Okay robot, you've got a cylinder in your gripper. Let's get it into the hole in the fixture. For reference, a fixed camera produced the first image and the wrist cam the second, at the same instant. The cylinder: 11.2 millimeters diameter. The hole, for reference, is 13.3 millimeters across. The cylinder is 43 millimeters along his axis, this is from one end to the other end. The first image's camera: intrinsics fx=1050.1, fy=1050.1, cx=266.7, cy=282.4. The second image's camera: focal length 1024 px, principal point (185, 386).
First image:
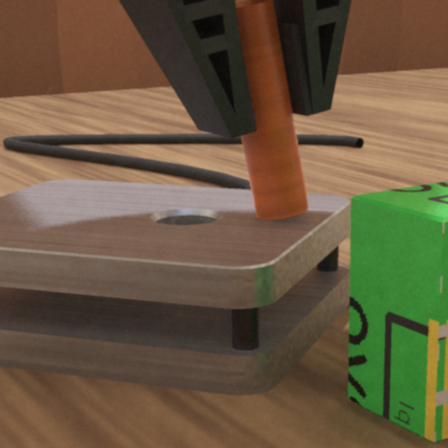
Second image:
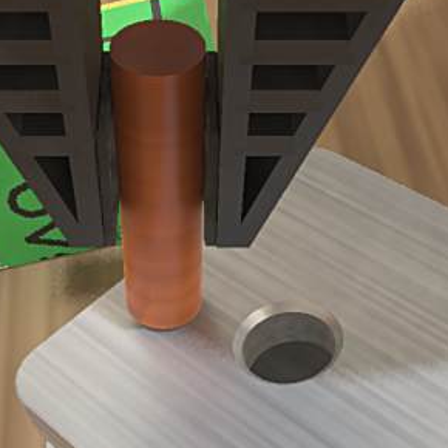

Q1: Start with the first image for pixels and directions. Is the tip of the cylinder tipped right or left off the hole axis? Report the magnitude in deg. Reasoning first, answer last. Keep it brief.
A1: Tip at (282, 210)
30 mm back along its center line: (256, 68)
If it were straight, that would be at (281, 65)
The difference has a component of 25.7 px left
At about 4.99 px/mm, that's 25.7 / 4.99 = 5.2 mm
Its top leans asin(5.2 / 30) = 10° that way, so its tip points right
=> Right, 10 degrees

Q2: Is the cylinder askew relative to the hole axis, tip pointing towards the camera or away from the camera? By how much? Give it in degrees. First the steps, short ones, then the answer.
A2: If it were straight, the cylinder would be seen about 78° from end-on
It's seen about 74° from end-on
Its top leans 78 - 74 = 4° towards the camera, so its tip points away from the camera
=> Away, 4 degrees

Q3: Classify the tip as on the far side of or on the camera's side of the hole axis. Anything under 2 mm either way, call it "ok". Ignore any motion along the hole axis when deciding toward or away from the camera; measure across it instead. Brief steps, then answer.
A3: The first image: tip at (282, 210), hole at (186, 216)
The second image: tip at (163, 300), hole at (287, 341)
Let g be the gap along the axis, d the offset away from the first image's camera, and s the offset to the right in the first image
s ≈ 20.1 mm
In the first image it looks 0.7 mm out along the axis: 0.98 g + 0.22 d - 0.01 s = 0.7
In the second image it looks 9.0 mm out along the axis: 0.66 g - 0.66 d + 0.37 s = 9.0
Solving: g = 1.2 mm, d = -1.2 mm
=> ok
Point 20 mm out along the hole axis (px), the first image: (183, 121)
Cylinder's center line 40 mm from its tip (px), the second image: (158, 67)
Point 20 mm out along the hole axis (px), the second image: (270, 237)
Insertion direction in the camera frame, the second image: [0.18, 0.61, 0.77]
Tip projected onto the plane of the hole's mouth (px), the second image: (165, 305)
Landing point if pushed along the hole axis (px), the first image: (282, 216)
